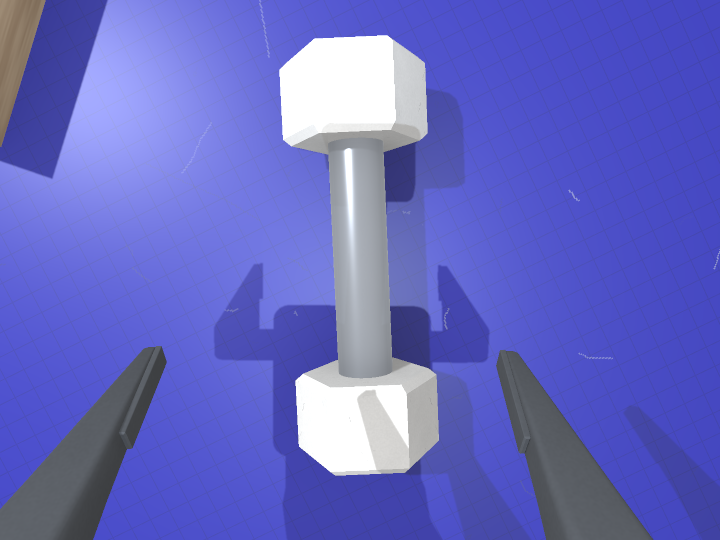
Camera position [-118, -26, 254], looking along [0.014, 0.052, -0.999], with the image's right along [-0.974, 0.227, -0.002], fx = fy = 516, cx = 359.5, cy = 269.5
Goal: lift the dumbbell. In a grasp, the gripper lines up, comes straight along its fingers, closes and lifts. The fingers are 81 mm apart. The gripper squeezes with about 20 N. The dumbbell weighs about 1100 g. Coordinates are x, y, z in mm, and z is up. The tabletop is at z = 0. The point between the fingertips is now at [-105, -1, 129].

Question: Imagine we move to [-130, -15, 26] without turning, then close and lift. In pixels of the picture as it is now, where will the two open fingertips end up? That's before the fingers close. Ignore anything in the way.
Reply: [300, 258] and [484, 260]

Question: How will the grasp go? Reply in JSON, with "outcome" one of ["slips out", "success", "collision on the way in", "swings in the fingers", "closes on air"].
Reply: {"outcome": "success"}
